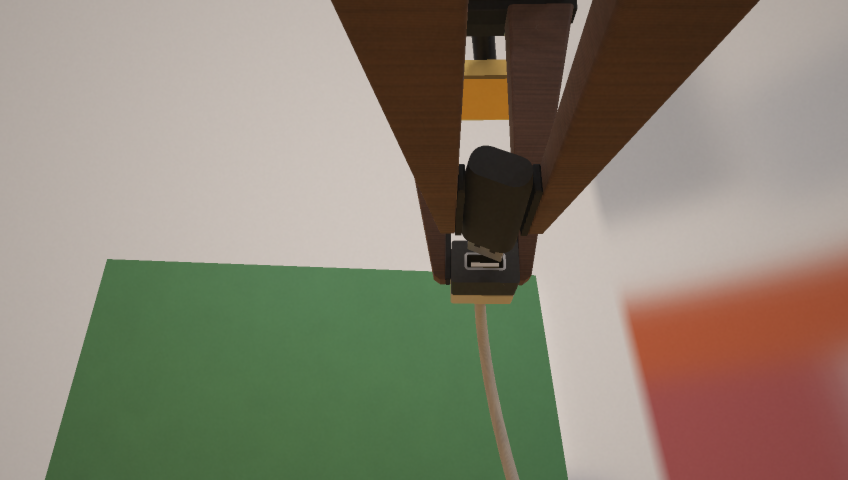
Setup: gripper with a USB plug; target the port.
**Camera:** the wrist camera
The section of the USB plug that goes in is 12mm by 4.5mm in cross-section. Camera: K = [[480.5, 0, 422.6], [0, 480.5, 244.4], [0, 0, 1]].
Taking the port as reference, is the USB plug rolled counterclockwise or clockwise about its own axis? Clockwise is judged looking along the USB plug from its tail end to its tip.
Clockwise
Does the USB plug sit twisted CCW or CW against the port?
It sits twisted 24° CW.
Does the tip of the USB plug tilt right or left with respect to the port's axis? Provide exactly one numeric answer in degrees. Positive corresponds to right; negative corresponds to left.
1
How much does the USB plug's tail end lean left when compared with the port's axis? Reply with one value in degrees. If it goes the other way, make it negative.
1
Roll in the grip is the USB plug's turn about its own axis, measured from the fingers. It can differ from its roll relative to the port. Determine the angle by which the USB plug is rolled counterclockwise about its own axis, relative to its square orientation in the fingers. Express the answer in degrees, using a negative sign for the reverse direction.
-24
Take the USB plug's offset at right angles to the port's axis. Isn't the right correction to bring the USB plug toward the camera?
Yes
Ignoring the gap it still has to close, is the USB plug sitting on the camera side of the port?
No
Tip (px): (486, 250)
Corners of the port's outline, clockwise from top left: (467, 254), (503, 254), (503, 268), (467, 267)
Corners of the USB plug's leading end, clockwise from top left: (472, 238), (505, 251), (500, 262), (466, 249)
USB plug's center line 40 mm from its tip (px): (497, 186)
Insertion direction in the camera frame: [0.03, 0.42, 0.91]
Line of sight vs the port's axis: 24°
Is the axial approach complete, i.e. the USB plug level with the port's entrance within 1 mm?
No
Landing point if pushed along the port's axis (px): (484, 256)
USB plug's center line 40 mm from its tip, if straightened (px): (499, 186)
